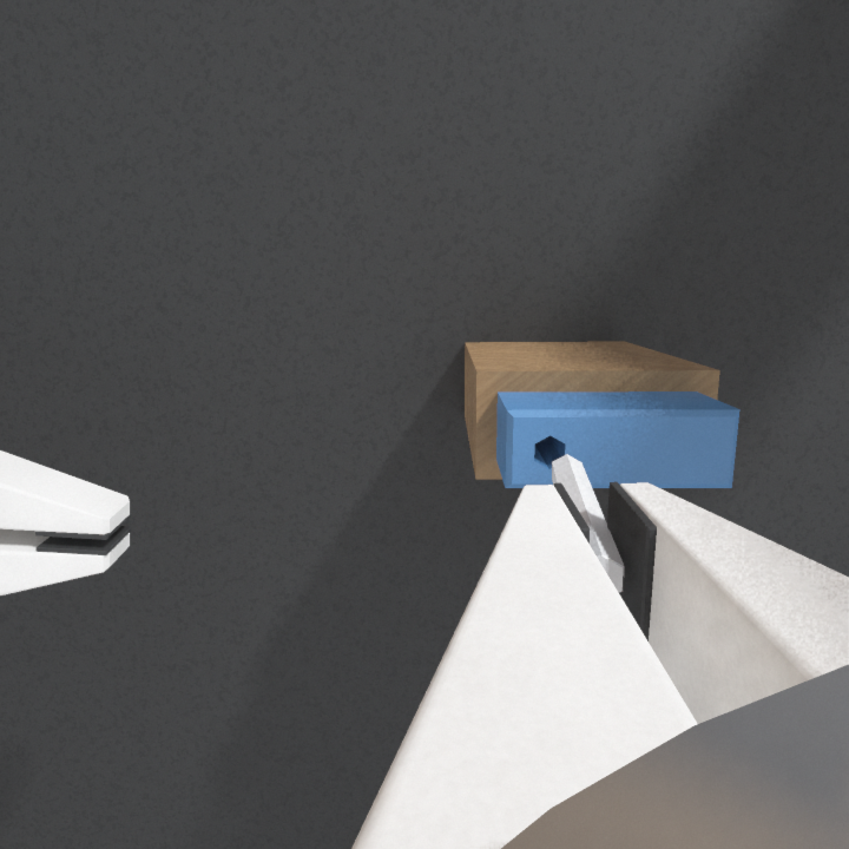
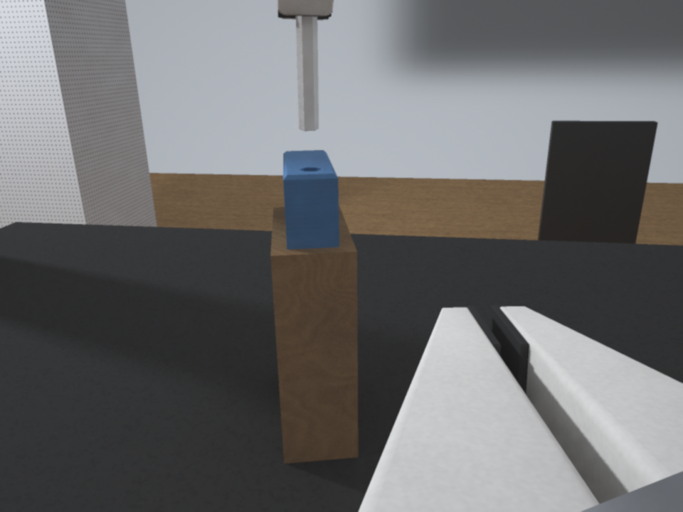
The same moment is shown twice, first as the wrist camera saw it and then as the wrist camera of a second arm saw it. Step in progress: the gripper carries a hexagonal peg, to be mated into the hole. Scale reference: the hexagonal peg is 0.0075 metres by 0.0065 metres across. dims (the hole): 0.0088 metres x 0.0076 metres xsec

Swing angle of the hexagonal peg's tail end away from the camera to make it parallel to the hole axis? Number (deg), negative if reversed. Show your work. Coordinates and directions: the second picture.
If it were straight, the hexagonal peg would be seen about 83° from end-on
It's seen about 77° from end-on
Its tail end leans 83 - 77 = 6° toward the camera, so its tip points away from the camera
Final answer: 6

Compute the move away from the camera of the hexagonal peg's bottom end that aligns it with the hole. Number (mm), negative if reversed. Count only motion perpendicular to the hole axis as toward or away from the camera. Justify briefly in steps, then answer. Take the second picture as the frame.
The second picture: tip at (308, 129), hole at (310, 169)
The first picture: tip at (566, 469), hole at (549, 452)
Let g be the gap along the axis, d the offset away from the second picture's camera, and s the offset to the right in the second picture
s ≈ 0.0 mm
In the second picture it looks 15.1 mm out along the axis: 0.98 g + 0.19 d = 15.1
In the first picture it looks 1.0 mm across the axis (right is positive): 0.81 d - 0.58 s = 1.0
Solving: g = 15.2 mm, d = 1.2 mm
Final answer: -1.2

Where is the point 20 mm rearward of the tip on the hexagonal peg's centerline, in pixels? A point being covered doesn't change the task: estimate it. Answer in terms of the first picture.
(575, 499)

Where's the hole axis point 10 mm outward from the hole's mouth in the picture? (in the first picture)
(556, 463)

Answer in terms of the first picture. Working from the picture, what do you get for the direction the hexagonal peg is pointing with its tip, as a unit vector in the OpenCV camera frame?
[0.12, -0.22, 0.97]

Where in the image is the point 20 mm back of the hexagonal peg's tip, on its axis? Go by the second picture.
(307, 73)

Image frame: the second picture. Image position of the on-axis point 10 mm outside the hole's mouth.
(309, 143)

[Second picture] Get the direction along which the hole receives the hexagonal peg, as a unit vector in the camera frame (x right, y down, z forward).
[0.01, 0.94, 0.35]

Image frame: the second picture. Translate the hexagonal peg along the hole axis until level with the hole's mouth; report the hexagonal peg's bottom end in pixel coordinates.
(310, 168)

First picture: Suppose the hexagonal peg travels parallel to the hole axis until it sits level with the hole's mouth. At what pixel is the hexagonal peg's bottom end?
(554, 452)

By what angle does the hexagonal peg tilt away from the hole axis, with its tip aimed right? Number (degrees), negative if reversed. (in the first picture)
6
